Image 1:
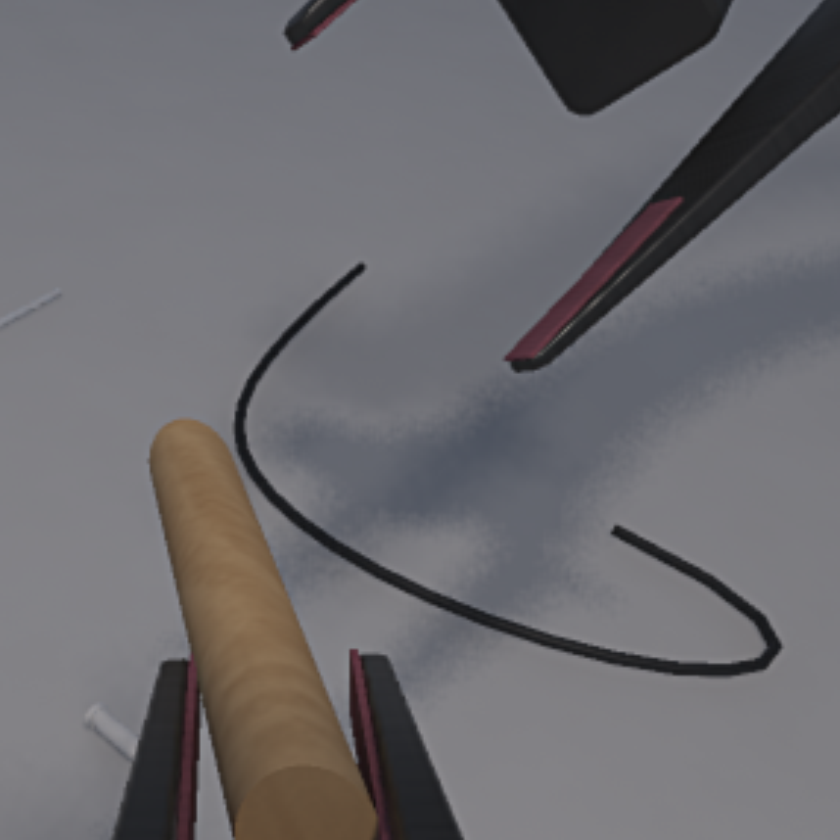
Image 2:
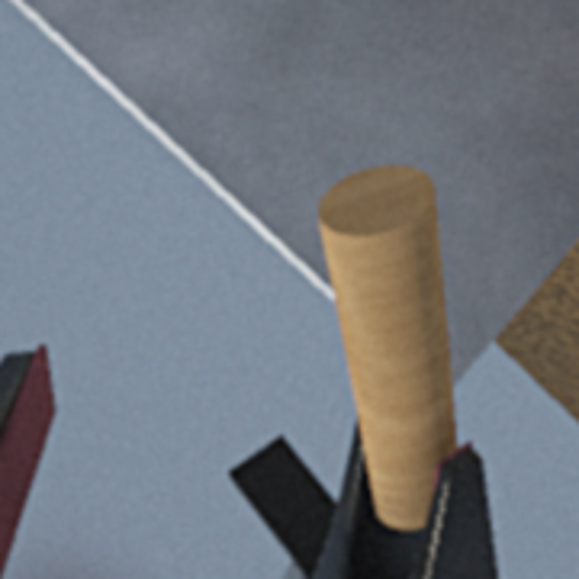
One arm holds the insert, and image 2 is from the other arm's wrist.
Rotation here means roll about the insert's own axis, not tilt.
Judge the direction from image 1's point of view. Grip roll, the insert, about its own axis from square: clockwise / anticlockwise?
Anticlockwise

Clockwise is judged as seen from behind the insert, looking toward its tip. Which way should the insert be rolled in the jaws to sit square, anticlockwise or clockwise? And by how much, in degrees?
Clockwise, 18°
